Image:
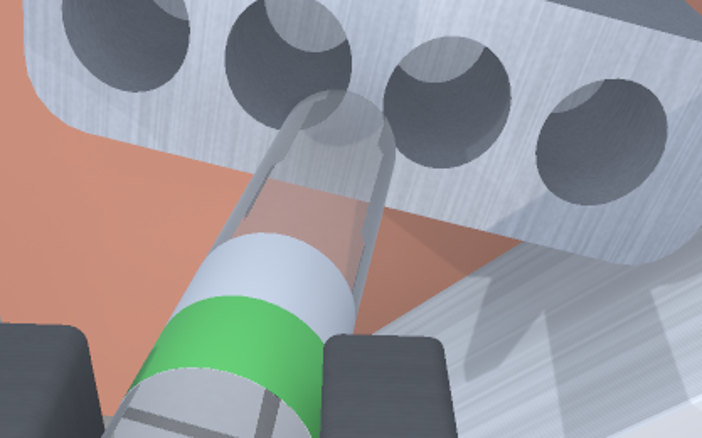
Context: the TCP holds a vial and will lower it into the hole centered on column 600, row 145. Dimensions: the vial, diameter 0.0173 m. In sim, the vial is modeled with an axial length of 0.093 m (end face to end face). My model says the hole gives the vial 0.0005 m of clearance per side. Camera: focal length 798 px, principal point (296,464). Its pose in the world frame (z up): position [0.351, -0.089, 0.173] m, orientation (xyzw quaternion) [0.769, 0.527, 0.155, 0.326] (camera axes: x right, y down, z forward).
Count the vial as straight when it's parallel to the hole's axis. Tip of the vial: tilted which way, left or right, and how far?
4° to the right
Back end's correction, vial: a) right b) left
a
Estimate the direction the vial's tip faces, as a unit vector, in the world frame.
[0.04, 0.07, -1.00]
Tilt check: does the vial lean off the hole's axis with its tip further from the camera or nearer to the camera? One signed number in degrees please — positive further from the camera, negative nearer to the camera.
2
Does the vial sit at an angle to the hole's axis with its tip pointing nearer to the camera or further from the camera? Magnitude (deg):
2 deg further
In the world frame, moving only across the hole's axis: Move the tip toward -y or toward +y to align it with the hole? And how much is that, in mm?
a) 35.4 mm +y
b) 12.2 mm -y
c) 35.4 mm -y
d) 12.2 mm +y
a
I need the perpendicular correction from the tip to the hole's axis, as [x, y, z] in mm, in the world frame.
[14.5, 35.4, 0.0]
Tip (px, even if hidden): (337,149)
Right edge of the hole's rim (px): (667,129)
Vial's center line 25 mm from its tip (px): (308,222)
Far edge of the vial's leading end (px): (349,200)
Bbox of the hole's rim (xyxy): [535, 79, 667, 205]
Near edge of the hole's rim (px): (597,80)
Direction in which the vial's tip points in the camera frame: [0.18, -0.65, 0.74]
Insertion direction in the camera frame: [0.11, -0.66, 0.74]
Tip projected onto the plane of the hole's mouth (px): (339,140)
